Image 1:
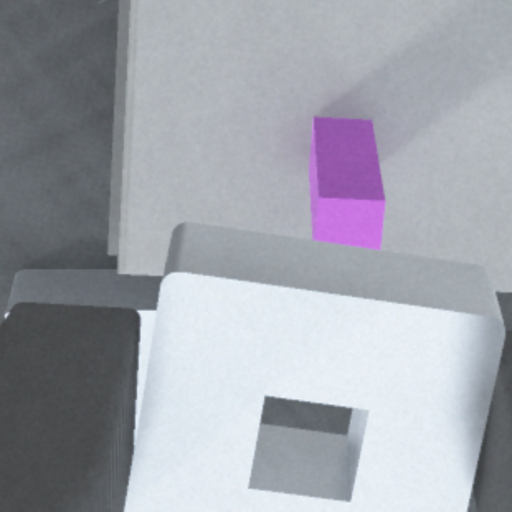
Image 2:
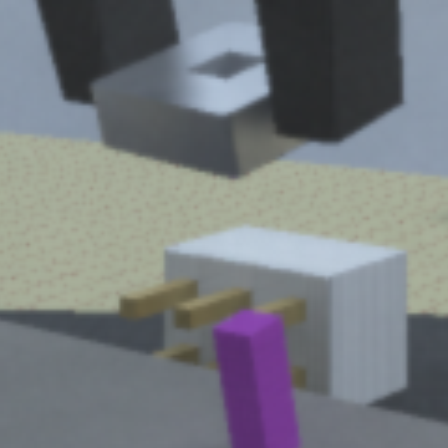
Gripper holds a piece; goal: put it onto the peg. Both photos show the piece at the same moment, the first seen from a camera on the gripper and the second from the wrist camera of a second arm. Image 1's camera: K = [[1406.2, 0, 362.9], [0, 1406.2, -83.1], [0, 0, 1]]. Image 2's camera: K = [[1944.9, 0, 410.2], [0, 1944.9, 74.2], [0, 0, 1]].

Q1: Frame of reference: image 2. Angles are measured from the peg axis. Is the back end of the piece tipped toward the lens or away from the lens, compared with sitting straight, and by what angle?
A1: Toward the lens, 3°

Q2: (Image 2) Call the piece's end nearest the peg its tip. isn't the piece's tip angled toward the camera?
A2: no

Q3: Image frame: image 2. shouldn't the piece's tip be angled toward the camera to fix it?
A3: yes

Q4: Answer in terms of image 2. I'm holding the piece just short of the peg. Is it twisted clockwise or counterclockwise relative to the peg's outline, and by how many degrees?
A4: Clockwise, 5 degrees.

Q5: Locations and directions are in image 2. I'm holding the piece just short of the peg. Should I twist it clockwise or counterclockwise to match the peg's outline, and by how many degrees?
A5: Counterclockwise, 5 degrees.

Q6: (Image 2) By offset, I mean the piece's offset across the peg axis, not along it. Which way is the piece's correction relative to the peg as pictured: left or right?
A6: Left

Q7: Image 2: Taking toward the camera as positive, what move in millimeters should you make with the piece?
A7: -4.0 mm

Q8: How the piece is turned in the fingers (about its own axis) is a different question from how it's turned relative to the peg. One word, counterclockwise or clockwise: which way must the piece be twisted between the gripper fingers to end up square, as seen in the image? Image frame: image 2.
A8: counterclockwise

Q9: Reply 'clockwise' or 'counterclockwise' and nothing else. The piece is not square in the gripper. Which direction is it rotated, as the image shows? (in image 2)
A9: clockwise
